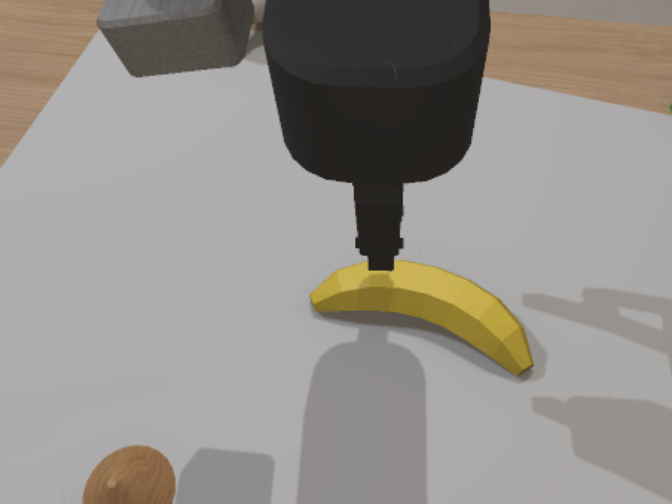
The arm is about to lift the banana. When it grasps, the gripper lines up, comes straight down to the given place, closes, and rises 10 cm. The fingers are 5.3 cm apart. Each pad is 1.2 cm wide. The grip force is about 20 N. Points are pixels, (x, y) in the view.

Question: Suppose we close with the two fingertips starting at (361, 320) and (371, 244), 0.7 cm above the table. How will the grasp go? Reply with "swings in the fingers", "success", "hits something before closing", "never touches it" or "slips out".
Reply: success
